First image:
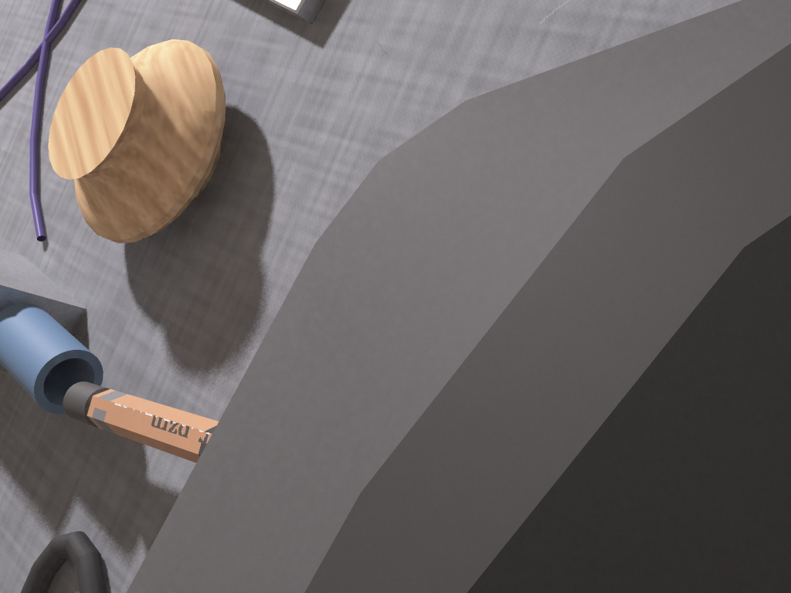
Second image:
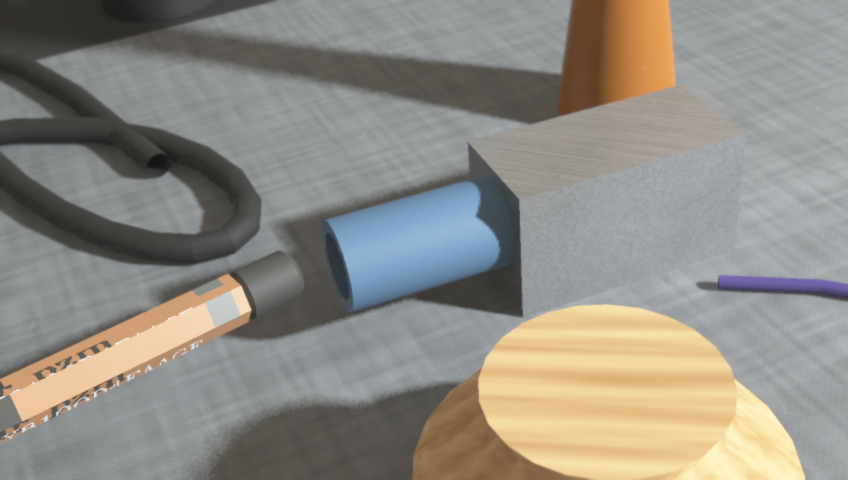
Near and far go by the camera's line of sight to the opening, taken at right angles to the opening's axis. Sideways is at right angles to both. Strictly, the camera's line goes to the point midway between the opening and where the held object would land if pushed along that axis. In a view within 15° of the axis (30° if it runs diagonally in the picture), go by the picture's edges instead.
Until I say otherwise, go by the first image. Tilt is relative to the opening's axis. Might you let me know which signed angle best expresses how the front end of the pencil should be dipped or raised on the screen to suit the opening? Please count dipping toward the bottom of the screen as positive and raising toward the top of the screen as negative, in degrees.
-14°
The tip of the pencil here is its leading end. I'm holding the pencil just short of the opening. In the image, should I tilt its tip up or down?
Up
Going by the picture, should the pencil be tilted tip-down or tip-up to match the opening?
tip-up
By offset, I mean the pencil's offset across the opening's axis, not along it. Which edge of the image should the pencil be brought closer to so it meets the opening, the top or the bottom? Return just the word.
top
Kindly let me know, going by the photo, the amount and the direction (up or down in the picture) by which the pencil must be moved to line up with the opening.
Up, 1.5 mm
